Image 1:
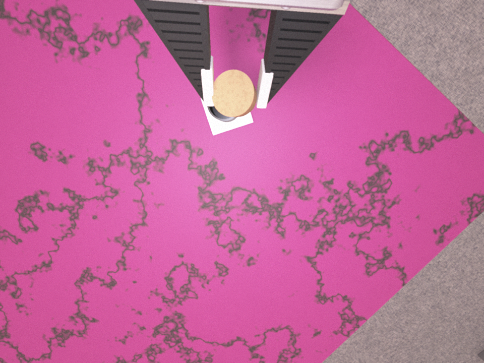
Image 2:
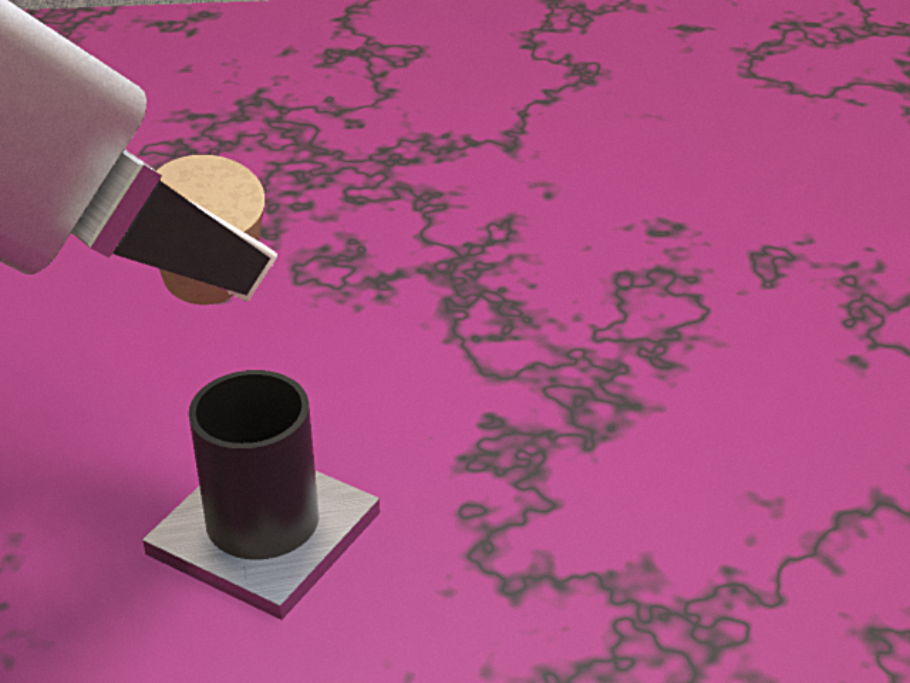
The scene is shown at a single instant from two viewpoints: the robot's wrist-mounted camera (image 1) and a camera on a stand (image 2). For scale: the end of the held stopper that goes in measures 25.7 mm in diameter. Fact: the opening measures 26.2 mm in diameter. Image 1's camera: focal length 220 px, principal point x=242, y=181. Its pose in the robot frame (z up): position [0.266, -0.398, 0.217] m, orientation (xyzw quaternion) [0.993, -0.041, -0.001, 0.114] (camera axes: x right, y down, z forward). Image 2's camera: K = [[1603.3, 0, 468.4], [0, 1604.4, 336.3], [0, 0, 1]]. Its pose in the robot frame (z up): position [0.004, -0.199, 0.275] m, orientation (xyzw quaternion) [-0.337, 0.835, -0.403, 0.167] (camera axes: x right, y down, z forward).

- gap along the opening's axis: 31.2 mm
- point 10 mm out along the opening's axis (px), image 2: x=245, y=376
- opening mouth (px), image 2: x=248, y=407
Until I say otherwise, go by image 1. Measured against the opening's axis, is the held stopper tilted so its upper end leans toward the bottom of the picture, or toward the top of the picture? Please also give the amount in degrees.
up, 2°
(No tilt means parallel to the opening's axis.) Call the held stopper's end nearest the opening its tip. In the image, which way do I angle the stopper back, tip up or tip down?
Tip up
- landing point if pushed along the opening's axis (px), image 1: x=242, y=105
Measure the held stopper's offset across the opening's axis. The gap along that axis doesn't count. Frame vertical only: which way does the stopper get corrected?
Toward the top
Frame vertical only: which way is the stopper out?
Toward the bottom
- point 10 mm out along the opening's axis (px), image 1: x=222, y=101
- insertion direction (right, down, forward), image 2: [0.01, 0.78, 0.62]
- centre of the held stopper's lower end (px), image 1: x=242, y=100
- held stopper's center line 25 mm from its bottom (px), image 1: x=232, y=94
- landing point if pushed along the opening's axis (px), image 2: x=217, y=373
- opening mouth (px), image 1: x=223, y=103
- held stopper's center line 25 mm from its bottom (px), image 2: x=204, y=202
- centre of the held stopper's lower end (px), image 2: x=203, y=273
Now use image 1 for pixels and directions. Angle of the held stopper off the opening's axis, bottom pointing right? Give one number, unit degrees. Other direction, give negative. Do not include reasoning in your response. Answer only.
+15
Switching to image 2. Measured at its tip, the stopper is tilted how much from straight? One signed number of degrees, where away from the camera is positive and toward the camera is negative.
+14°
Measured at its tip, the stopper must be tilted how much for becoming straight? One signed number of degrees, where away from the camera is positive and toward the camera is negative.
-14°
